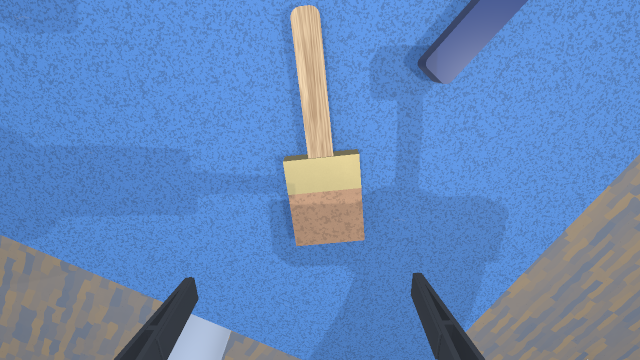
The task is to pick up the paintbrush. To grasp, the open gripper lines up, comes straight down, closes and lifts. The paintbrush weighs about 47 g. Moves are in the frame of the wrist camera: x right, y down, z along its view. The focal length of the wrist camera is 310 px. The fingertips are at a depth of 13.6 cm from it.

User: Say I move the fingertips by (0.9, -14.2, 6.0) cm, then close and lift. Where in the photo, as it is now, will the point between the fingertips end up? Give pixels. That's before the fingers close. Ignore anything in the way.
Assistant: (323, 27)

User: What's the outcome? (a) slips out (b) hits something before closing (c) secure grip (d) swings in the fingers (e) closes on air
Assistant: c

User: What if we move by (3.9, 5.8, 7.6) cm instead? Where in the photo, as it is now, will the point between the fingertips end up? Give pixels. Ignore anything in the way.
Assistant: (365, 332)

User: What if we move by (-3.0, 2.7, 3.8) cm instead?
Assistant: (253, 311)

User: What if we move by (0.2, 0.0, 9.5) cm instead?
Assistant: (313, 242)

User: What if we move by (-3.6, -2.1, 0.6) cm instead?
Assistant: (225, 236)
